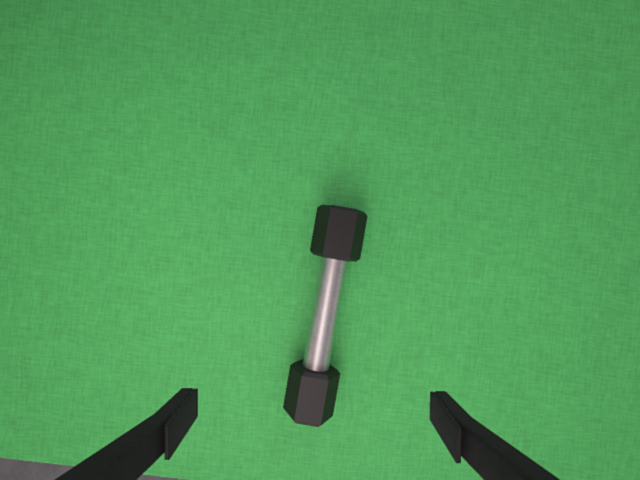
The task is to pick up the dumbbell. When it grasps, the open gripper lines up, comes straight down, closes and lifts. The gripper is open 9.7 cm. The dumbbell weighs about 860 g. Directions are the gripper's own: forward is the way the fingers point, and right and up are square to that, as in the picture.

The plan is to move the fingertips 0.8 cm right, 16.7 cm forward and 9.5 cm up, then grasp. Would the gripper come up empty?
Yes.

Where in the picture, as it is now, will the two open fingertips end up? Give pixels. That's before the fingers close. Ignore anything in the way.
[272, 207] and [380, 209]

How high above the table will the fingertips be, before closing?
2.4 cm

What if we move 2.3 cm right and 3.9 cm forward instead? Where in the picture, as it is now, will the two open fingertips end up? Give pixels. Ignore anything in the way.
[266, 367] and [448, 370]

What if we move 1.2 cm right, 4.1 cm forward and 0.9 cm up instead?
[246, 348] and [427, 351]
